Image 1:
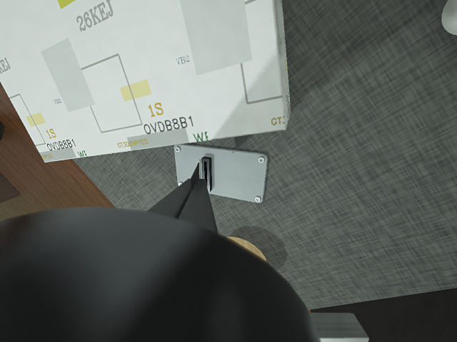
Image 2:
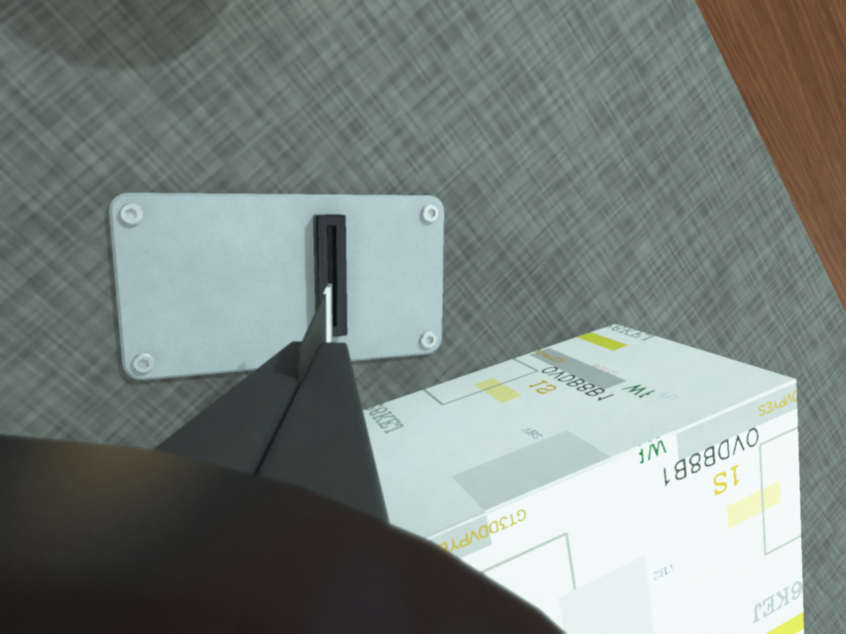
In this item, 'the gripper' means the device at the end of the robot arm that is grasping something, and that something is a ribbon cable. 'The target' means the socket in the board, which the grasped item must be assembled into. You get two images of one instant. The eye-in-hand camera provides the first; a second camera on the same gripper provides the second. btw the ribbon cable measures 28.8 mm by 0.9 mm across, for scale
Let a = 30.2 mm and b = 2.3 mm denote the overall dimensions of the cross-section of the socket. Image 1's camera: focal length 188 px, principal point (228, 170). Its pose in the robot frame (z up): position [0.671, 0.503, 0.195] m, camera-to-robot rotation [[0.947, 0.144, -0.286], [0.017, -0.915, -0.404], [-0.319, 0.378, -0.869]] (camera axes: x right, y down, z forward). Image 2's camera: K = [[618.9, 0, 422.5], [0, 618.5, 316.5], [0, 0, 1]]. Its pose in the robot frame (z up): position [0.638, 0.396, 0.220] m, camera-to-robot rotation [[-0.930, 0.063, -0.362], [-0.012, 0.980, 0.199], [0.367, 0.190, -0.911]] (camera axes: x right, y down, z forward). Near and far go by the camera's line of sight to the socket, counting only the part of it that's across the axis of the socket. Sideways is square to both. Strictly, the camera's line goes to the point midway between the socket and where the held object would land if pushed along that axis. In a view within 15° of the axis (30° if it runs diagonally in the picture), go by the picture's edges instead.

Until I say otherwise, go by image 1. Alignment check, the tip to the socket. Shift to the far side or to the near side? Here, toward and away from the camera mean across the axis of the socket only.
Far side
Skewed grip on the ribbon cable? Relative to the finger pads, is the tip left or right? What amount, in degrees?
Can't tell exactly from this view: probably between 13° left and 21° right. A closer look or another angle would help.
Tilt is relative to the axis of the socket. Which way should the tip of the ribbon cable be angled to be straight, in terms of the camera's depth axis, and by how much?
Toward the camera, 18°
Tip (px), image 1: (200, 175)
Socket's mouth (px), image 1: (205, 175)
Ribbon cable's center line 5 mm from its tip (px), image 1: (199, 177)
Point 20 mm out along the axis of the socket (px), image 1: (196, 184)
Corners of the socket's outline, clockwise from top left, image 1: (204, 161), (206, 161), (207, 188), (205, 188)
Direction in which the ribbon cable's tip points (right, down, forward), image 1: [-0.03, -0.30, 0.95]
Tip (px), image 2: (330, 336)
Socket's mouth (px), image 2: (332, 277)
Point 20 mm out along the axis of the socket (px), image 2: (350, 286)
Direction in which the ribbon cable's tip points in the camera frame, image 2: [-0.03, -0.30, 0.95]
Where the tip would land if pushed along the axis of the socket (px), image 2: (311, 318)
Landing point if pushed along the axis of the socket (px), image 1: (211, 165)
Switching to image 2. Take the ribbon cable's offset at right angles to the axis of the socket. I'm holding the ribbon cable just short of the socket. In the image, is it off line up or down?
down
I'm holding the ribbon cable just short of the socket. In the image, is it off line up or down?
down
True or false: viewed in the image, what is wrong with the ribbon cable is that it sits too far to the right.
False
